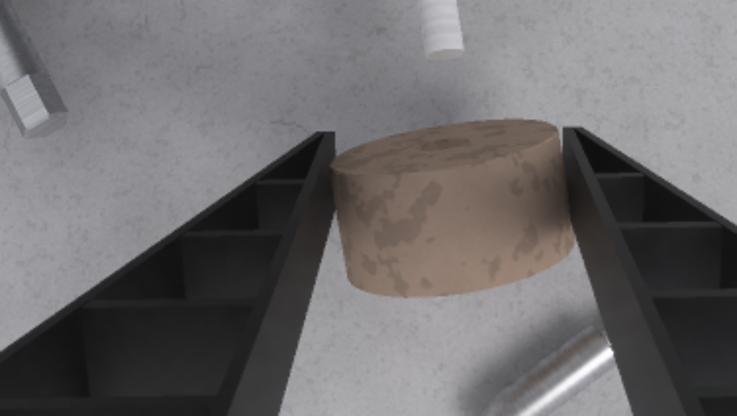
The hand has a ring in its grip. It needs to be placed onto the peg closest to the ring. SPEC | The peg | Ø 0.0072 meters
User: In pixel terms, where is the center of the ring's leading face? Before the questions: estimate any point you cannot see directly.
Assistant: (443, 144)
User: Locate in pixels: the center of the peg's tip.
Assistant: (444, 54)
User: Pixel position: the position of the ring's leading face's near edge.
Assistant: (446, 168)
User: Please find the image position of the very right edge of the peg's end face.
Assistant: (464, 51)
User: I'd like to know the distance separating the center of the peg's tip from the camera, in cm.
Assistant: 17.1 cm
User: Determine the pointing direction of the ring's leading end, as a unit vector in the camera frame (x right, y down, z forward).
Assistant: [-0.16, -0.98, -0.08]
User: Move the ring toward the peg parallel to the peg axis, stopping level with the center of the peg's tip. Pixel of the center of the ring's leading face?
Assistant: (429, 52)
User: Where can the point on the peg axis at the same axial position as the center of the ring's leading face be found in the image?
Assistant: (458, 144)
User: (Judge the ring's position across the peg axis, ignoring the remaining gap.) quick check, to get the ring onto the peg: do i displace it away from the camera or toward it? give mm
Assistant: away from the camera, 2.7 mm
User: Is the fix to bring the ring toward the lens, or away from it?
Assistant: Away from the lens, 2.7 mm.
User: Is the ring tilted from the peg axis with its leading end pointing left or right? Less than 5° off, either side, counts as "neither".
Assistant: neither
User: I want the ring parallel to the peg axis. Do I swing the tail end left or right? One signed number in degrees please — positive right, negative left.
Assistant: 0
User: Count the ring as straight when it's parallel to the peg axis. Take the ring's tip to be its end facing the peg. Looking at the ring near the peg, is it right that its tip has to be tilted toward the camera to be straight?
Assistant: No
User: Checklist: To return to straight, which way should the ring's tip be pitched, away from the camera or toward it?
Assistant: The tip should be pitched 21° away from the camera.
